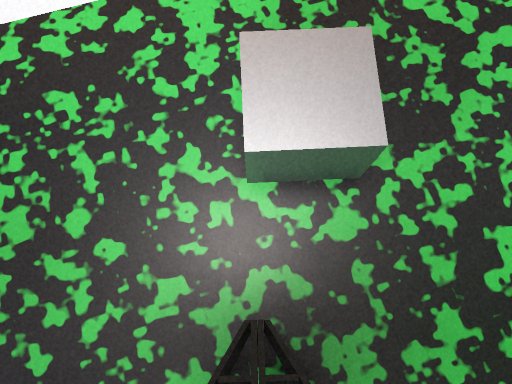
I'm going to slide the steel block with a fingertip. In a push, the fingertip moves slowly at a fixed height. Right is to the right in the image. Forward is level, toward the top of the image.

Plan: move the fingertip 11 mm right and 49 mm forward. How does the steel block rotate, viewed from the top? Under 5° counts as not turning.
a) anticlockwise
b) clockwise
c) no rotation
c
